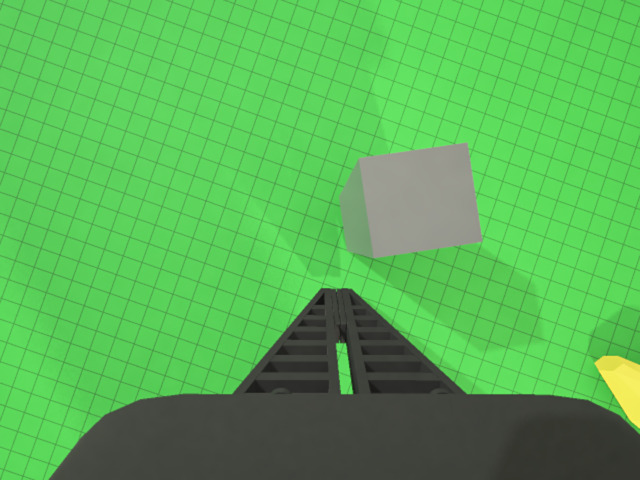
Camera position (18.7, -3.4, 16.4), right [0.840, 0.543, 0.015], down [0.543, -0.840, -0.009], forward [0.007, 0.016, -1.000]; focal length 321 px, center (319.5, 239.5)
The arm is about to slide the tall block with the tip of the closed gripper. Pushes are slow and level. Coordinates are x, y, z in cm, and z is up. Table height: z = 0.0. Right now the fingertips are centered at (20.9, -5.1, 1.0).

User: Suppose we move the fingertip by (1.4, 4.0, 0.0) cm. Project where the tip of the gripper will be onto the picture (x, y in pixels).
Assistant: (406, 242)

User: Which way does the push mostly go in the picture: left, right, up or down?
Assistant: right

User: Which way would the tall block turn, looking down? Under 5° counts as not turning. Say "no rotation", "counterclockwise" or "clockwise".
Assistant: counterclockwise

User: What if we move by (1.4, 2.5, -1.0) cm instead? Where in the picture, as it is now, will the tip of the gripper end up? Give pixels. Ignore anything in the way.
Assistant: (384, 267)
